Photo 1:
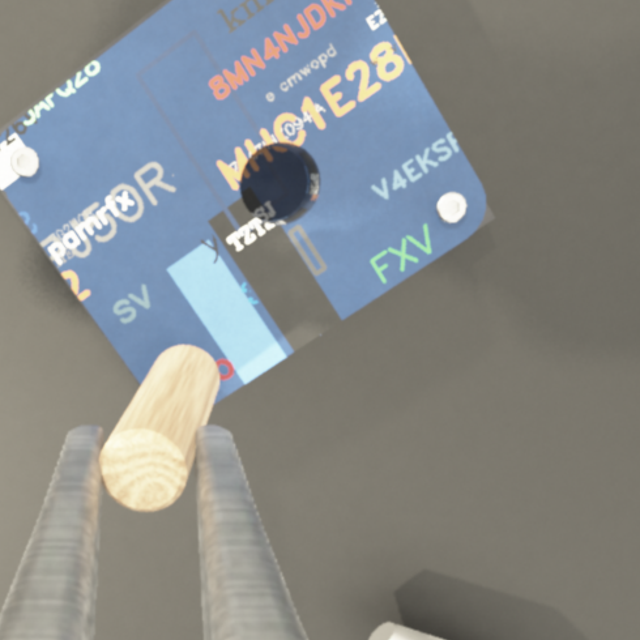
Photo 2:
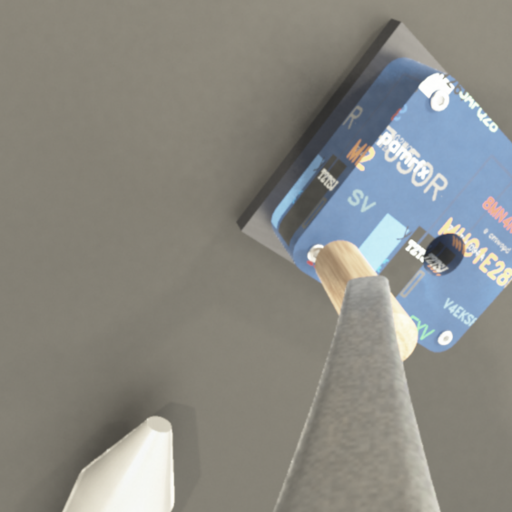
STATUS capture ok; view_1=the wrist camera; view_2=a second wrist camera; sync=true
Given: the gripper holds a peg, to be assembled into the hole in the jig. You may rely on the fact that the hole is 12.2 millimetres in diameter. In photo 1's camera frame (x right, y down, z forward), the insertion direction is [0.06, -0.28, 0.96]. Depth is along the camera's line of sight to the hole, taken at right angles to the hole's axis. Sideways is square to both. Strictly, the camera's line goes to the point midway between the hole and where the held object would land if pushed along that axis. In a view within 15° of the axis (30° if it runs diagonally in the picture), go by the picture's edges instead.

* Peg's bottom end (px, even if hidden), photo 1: [186, 376]
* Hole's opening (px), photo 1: [280, 184]
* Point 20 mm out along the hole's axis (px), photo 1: [293, 184]
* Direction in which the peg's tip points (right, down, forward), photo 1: [0.18, -0.37, 0.91]
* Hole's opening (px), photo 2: [444, 254]
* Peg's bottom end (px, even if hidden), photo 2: [337, 262]
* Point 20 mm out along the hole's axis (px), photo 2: [487, 293]
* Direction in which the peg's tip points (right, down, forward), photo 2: [-0.28, -0.44, 0.85]
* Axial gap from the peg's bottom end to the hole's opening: 6.3 mm
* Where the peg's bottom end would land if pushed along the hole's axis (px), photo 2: [328, 250]
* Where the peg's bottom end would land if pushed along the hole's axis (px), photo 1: [186, 368]

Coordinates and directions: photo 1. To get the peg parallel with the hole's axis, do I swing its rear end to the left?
No

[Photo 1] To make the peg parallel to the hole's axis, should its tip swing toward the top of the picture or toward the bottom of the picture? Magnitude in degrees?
5° down

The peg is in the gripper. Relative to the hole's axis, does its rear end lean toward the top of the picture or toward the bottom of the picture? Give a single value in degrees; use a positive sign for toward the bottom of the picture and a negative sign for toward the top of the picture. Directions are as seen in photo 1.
5

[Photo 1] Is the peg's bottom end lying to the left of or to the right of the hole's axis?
Left

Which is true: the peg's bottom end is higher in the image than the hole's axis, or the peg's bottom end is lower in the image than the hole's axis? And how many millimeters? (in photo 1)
28.8 mm lower

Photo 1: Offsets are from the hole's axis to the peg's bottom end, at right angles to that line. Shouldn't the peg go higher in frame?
Yes
